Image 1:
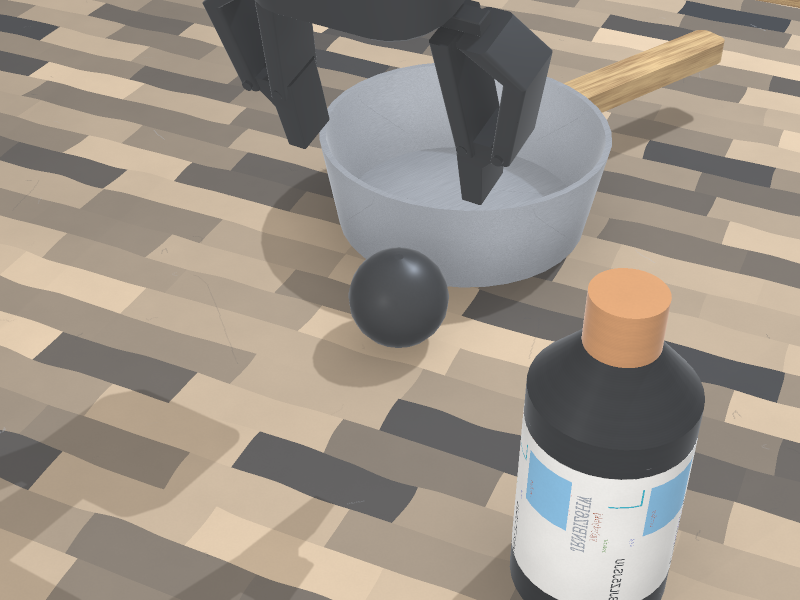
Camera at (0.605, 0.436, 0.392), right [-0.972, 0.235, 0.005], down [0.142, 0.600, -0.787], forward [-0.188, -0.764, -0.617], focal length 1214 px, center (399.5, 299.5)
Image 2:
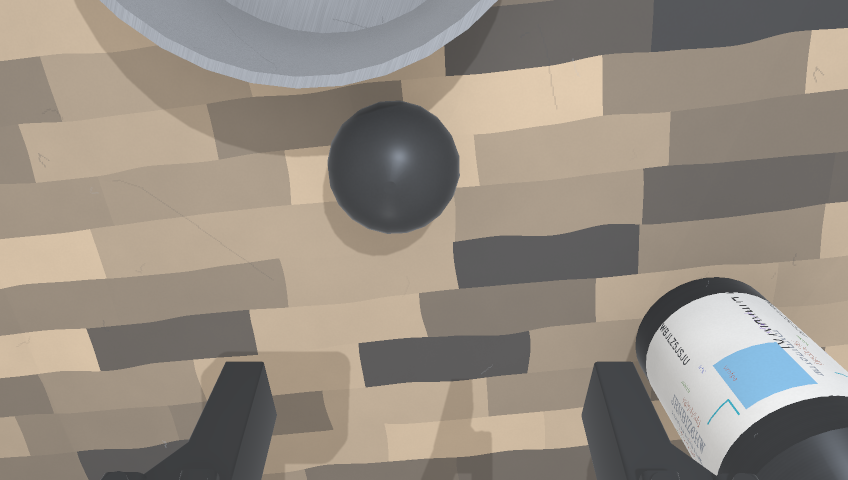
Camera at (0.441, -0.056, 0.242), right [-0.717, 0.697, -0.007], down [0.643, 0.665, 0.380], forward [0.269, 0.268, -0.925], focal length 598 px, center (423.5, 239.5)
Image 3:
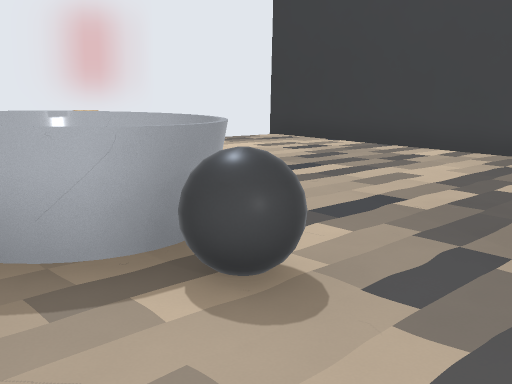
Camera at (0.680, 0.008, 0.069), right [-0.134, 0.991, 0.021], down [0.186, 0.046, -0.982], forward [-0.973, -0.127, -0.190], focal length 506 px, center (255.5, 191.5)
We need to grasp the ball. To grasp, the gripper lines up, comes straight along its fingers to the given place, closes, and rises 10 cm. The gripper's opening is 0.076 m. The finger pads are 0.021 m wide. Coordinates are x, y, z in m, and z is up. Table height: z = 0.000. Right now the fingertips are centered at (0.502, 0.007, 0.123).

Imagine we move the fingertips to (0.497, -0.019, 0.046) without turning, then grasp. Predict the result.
It slips out as the fingers close.

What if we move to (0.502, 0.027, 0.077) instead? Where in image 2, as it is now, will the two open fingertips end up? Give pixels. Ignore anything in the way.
(354, 340) and (592, 340)

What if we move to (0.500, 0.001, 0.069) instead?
(302, 272) and (539, 272)

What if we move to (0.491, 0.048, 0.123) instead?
(423, 462) and (724, 462)

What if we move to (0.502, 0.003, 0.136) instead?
(243, 414) and (590, 415)

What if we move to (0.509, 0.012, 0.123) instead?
(267, 417) and (577, 418)

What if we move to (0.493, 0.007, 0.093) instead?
(318, 306) and (587, 306)
